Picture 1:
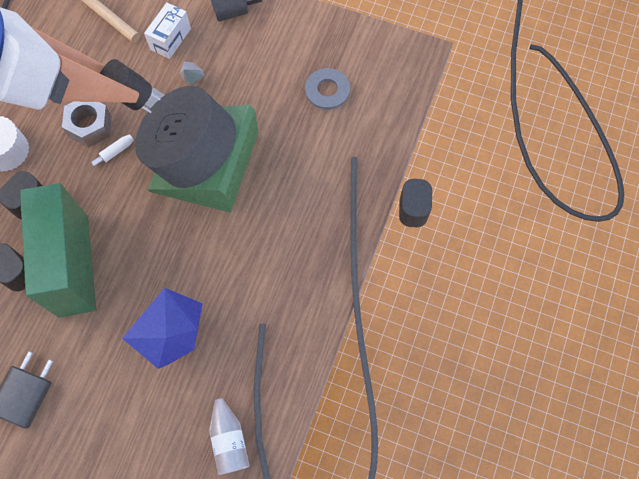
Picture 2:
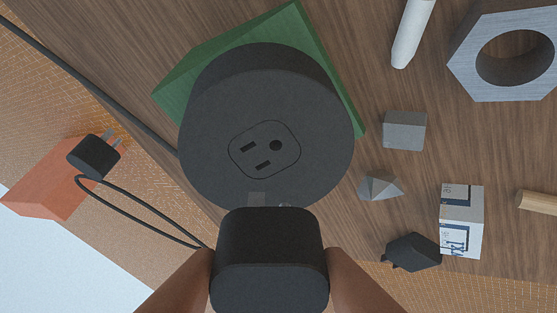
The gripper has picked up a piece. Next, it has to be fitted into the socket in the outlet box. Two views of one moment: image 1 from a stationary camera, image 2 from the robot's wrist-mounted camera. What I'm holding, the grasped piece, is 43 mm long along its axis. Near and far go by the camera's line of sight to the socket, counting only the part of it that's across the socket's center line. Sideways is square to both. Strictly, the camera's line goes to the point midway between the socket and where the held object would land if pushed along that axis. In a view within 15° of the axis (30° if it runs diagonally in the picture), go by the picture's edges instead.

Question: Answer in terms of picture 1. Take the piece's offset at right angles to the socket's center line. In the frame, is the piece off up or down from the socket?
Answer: up
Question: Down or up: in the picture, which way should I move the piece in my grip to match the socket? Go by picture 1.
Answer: down
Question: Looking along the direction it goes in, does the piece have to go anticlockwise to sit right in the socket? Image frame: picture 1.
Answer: Yes
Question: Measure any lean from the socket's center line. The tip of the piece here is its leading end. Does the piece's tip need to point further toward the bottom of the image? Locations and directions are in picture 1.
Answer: Yes
